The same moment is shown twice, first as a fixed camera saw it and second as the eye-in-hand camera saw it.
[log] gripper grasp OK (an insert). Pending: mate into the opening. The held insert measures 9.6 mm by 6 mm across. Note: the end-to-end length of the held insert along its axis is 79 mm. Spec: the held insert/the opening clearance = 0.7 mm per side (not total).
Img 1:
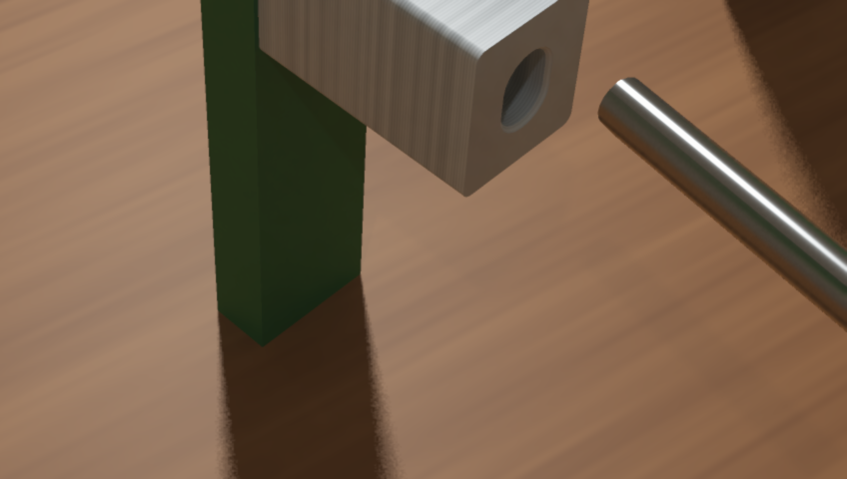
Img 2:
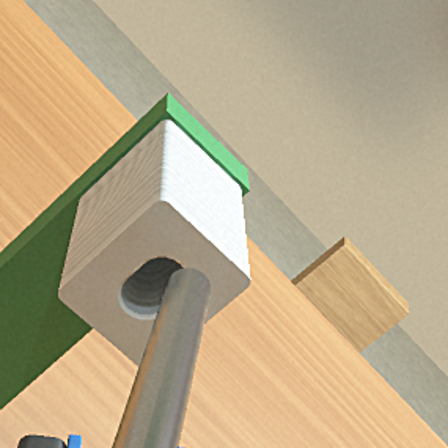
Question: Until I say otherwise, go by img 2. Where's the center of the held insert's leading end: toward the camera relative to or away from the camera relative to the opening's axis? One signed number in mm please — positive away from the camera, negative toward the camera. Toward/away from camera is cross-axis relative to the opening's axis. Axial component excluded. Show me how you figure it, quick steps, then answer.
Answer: Img 2: tip at (186, 301), opening at (153, 288)
Img 1: tip at (625, 107), opening at (526, 90)
Let g be the gap along the axis, d the offset away from img 2's camera, and s the offset to the right in img 2
s ≈ 4.7 mm
In img 2 it looks 1.5 mm out along the axis: 0.47 g + 0.88 d - 0.03 s = 1.5
In img 1 it looks 9.9 mm out along the axis: 0.9 g + 0.43 d - 0.02 s = 9.9
Solving: g = 13.7 mm, d = -5.5 mm
Answer: -5.5
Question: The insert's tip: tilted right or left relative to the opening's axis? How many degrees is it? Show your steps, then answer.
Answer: Tip at (186, 301)
30 mm back along its center line: (162, 390)
If it were straight, that would be at (185, 432)
The difference has a component of 24.5 px left
At about 9.1 px/mm, that's 24.5 / 9.1 = 2.7 mm
Its rear end leans asin(2.7 / 30) = 5° that way, so its tip points right
Answer: 5 degrees right
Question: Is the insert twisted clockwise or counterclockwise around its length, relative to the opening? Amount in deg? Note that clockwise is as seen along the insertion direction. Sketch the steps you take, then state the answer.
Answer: Across its tip, its midline runs from (164, 296) to (208, 305)
Matched to the opening, that would run from (170, 285) to (201, 316)
So it's rolled about 36° counterclockwise
Answer: 36 degrees counterclockwise
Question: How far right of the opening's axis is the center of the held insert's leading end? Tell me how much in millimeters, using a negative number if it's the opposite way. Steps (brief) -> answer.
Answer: Tip at (186, 301), opening at (153, 288)
Gap along the axis ≈ 13.6 mm
Pushed straight in, it lands at (186, 256)
Its miss has a component of 31.7 px right
Scale that way ≈ 6.76 px/mm
Offset = 31.7 / 6.76 = 4.7 mm
Answer: 4.7
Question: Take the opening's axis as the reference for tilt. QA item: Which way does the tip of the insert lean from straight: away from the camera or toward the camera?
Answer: The tip leans 10° away from the camera.
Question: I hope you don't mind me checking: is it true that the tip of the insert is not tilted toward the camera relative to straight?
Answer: Yes
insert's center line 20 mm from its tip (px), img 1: (754, 214)
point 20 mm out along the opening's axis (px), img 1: (663, 182)
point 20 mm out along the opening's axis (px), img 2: (149, 359)
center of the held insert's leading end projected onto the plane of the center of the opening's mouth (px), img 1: (530, 45)
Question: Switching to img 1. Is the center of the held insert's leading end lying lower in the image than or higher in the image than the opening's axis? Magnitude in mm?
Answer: 4.5 mm higher
